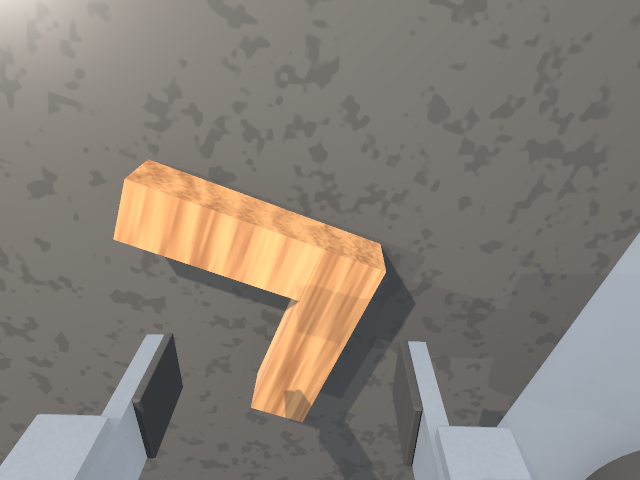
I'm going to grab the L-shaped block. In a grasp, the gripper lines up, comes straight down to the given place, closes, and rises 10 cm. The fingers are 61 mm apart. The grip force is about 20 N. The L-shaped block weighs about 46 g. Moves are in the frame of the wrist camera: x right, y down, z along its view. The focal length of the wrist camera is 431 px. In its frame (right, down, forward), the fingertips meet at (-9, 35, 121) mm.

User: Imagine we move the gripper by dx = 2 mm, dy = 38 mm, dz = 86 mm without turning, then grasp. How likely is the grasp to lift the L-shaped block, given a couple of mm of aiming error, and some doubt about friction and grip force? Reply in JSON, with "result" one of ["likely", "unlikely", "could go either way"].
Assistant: {"result": "likely"}

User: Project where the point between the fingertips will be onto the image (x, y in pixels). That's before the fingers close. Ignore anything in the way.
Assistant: (305, 391)

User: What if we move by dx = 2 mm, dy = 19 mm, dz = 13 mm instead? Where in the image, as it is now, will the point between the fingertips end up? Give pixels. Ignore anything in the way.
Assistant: (296, 411)

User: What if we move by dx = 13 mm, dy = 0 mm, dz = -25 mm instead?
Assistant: (335, 395)

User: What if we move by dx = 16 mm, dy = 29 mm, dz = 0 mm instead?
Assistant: (343, 465)

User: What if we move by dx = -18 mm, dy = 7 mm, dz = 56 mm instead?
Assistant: (252, 342)

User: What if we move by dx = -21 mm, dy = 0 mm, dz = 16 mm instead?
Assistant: (225, 348)

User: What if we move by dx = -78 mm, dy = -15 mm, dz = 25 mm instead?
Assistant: (62, 296)

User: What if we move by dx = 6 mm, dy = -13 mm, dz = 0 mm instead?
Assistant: (308, 316)

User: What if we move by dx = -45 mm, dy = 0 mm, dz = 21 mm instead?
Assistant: (156, 345)
